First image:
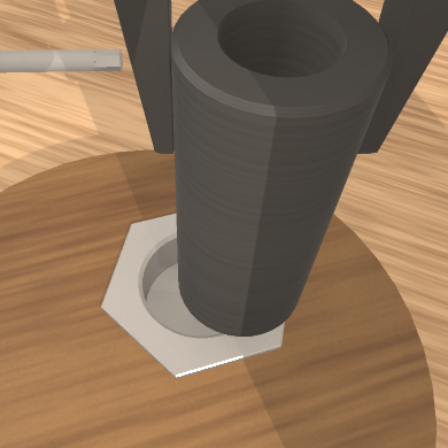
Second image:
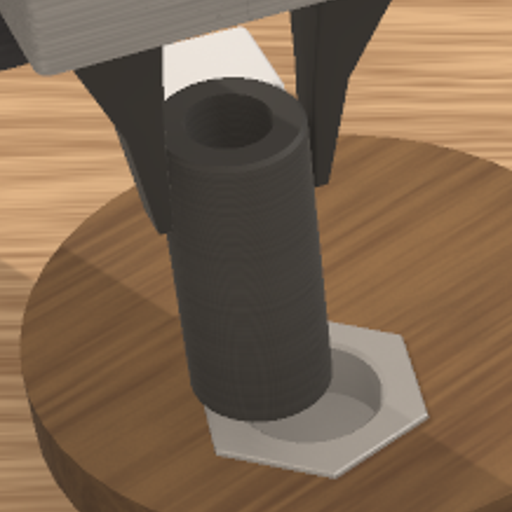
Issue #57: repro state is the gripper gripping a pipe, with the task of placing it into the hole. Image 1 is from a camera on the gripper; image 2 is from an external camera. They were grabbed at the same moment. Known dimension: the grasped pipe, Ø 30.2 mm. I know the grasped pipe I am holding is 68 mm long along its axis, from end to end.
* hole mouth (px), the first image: (200, 279)
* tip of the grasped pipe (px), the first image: (239, 279)
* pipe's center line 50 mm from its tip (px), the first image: (265, 130)
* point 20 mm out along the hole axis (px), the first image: (202, 236)
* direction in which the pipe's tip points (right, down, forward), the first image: [0.00, 0.57, 0.82]
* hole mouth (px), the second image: (311, 390)
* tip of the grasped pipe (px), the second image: (261, 373)
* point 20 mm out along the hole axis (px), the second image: (303, 322)
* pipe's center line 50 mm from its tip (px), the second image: (237, 191)
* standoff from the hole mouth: 6 mm
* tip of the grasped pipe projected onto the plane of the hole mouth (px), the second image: (264, 394)
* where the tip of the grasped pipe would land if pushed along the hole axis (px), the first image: (237, 291)
